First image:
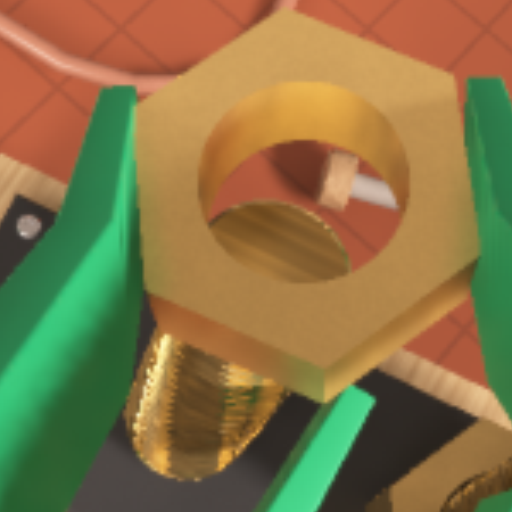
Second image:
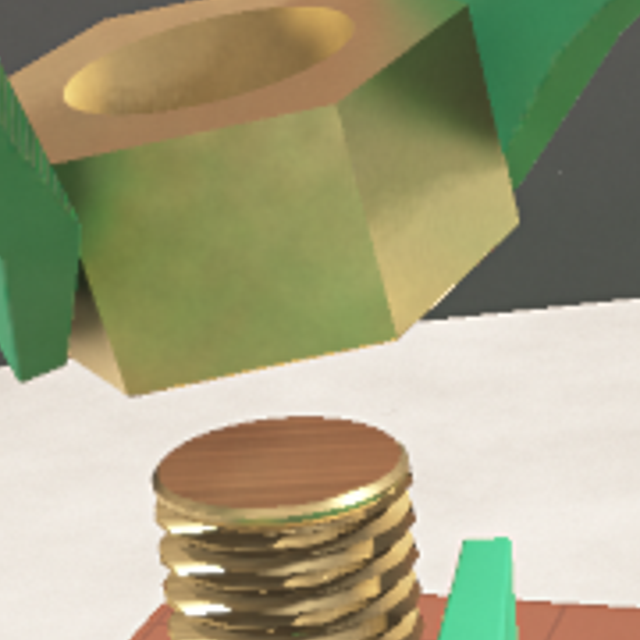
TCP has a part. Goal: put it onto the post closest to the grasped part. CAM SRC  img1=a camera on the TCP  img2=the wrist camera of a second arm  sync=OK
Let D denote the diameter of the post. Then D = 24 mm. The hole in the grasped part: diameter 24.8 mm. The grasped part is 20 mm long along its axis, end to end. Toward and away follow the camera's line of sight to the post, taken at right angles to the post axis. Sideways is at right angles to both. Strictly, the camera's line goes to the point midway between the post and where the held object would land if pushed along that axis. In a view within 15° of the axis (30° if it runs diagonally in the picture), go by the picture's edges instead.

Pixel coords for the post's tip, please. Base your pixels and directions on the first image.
(270, 278)
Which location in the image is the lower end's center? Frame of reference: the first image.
(304, 231)
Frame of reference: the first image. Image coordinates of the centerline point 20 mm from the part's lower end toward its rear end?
(303, 180)
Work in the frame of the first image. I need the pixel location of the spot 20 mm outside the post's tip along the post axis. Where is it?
(297, 233)
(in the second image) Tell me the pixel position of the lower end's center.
(273, 278)
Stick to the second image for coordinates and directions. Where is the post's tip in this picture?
(280, 460)
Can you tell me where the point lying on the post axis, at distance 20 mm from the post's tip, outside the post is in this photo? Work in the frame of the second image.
(259, 246)
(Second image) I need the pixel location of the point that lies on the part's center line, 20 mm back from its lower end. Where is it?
(211, 62)
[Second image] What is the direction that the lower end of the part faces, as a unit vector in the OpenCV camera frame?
[0.18, 0.85, 0.49]
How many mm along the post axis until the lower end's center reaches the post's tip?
16.4 mm
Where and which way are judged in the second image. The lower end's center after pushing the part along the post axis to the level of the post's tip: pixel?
(290, 450)
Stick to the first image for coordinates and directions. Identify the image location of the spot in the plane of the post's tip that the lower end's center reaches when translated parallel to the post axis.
(282, 267)
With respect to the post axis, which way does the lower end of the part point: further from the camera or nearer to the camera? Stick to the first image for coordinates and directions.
Further
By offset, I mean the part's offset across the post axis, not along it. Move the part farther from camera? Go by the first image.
No
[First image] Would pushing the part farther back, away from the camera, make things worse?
Yes
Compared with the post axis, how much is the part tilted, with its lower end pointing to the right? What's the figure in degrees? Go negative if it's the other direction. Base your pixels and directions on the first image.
9
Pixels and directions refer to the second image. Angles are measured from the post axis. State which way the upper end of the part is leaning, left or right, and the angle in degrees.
Left, 10 degrees
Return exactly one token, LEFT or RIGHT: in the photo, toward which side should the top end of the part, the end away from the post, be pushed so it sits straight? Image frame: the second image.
RIGHT
